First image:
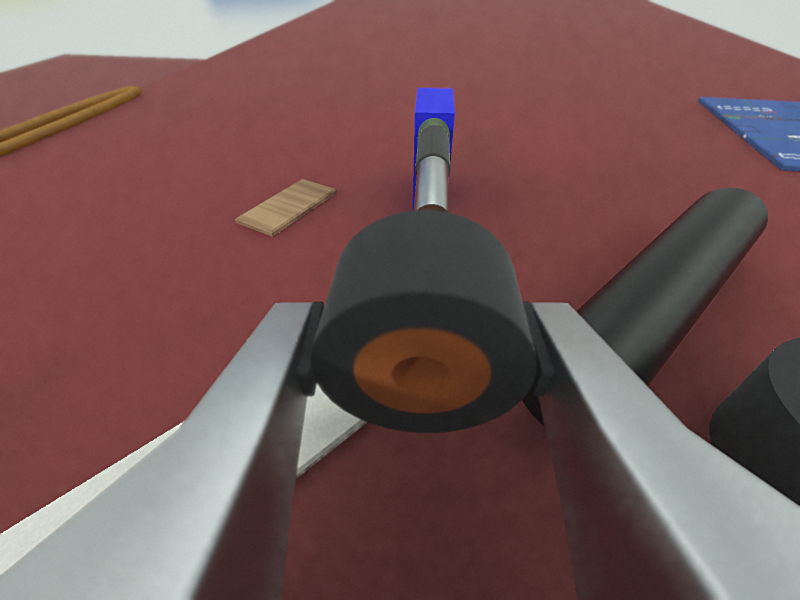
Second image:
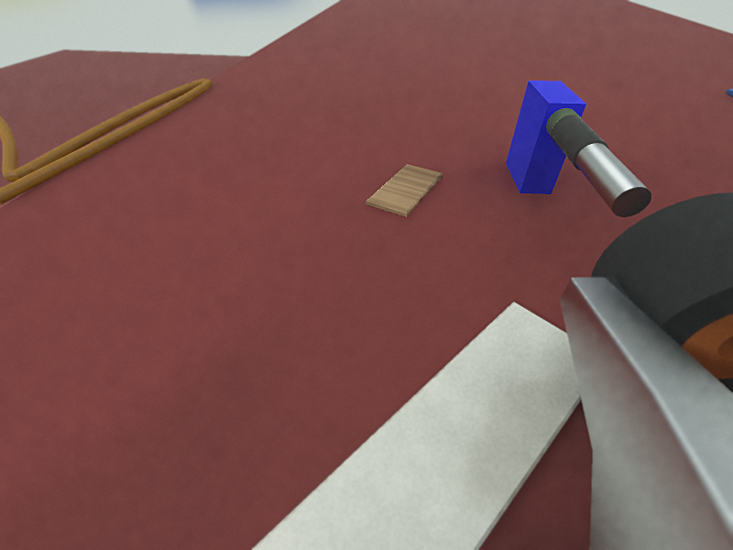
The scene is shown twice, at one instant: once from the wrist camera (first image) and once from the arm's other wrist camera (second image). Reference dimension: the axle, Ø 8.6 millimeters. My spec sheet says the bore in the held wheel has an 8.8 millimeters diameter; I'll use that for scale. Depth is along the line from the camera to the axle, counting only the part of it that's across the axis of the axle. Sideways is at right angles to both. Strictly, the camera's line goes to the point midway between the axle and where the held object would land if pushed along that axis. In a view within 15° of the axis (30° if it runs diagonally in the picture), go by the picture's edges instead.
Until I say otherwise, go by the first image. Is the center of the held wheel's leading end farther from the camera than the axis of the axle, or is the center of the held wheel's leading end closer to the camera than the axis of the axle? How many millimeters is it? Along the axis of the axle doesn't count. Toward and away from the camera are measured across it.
0 mm
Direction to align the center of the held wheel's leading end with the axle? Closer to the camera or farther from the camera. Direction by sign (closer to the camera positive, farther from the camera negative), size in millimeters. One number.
0
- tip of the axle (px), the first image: (431, 220)
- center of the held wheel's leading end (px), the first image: (423, 286)
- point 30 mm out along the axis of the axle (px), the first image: (429, 313)
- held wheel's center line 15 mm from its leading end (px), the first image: (422, 347)
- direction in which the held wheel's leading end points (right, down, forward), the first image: [0.06, -0.67, 0.74]
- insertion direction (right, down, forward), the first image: [0.07, -0.68, 0.73]
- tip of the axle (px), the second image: (631, 202)
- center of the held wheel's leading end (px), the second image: (677, 262)
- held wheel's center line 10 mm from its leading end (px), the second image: (709, 298)
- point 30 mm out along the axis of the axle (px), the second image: (705, 287)
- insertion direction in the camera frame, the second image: [0.07, -0.68, 0.73]
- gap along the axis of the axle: 23 mm
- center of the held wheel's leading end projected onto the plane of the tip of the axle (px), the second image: (626, 202)
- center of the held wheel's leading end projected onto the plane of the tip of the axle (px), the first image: (426, 221)
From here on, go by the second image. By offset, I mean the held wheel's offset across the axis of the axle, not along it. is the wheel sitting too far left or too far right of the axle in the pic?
too far left
